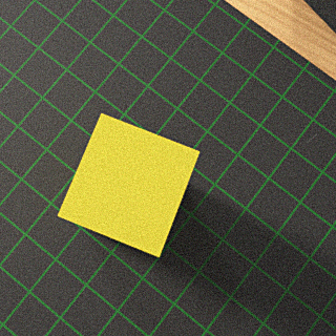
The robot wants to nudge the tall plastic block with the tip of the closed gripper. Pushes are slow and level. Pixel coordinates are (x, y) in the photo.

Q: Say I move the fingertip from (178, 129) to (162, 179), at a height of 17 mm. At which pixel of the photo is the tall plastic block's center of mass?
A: (132, 195)

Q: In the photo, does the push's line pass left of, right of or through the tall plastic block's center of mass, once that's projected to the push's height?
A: Right of it

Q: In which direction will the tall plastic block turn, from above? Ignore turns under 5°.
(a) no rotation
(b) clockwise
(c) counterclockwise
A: b
